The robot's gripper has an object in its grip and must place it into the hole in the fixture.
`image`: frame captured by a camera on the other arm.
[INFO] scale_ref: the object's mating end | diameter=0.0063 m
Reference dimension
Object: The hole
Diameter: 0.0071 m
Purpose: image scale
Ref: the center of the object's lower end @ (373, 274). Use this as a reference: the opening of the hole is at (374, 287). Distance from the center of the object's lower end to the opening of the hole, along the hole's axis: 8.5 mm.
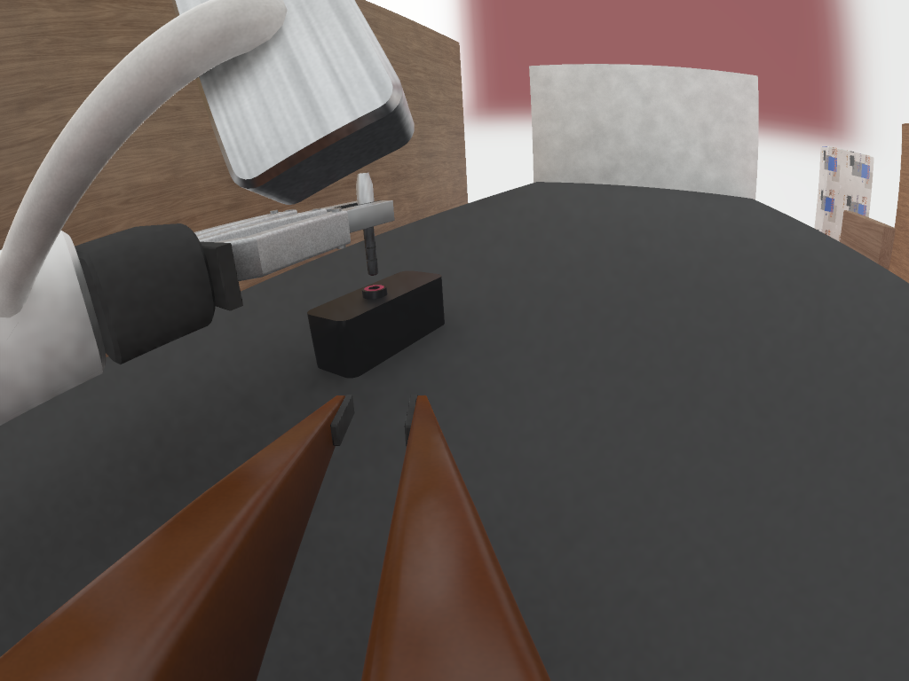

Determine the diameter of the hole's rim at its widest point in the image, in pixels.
12
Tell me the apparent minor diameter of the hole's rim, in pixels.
3
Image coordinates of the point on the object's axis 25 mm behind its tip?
(369, 233)
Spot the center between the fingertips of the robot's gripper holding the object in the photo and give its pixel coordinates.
(374, 210)
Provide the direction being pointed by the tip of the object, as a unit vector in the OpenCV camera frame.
[0.05, 0.91, 0.41]
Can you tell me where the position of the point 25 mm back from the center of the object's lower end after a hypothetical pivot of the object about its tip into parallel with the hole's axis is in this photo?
(369, 233)
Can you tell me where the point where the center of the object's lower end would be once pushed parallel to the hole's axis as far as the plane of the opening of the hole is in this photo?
(375, 288)
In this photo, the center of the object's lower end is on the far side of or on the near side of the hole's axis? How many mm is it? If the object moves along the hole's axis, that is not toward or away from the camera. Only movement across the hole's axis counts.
0.5 mm to the near side
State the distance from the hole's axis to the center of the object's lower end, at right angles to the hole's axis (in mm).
0.7
